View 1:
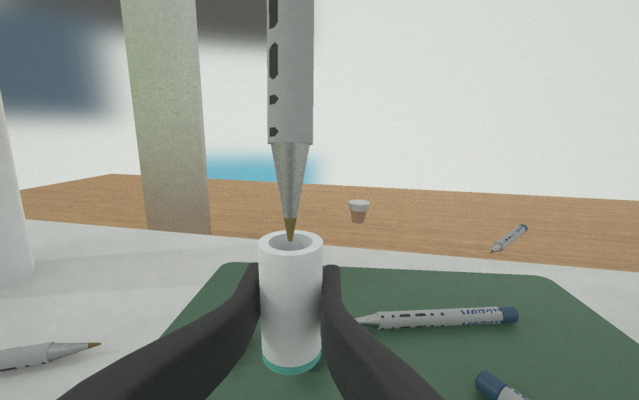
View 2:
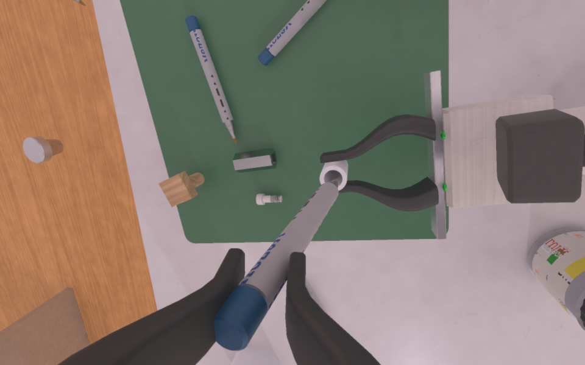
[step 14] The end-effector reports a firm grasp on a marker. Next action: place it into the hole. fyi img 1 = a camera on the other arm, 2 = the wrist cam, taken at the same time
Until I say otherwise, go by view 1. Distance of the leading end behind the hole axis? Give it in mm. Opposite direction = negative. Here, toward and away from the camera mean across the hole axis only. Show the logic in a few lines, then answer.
View 1: leading end at (290, 240), hole at (290, 241)
View 2: leading end at (338, 178), hole at (333, 178)
Let g be the gap along the axis, d the offset away from view 1's camera, and s the offset to the right in view 1
s ≈ -0.1 mm
In view 1 it looks 0.2 mm out along the axis: 0.92 g + 0.39 d = 0.2
In view 2 it looks 3.1 mm across the axis (right is positive): -0.88 d - 0.48 s = 3.1
Solving: g = 1.7 mm, d = -3.5 mm
Answer: -3.5

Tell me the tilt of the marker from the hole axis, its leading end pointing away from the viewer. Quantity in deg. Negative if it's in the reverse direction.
-9

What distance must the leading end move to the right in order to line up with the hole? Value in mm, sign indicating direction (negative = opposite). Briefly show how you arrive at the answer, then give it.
Leading end at (290, 240), hole at (290, 241)
Gap along the axis ≈ 1.6 mm
Pushed straight in, it lands at (290, 246)
Its miss has a component of 0.5 px to the left
Scale that way ≈ 3.71 px/mm
Offset = 0.5 / 3.71 = 0.1 mm
Answer: 0.1
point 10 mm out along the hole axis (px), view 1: (290, 206)
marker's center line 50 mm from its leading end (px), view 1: (290, 42)
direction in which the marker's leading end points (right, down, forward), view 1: [-0.01, 0.99, 0.10]
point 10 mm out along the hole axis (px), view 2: (332, 183)
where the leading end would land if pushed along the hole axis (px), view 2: (338, 177)

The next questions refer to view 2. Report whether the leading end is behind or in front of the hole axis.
in front

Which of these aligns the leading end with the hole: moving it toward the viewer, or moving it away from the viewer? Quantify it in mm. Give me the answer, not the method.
away, 1.5 mm
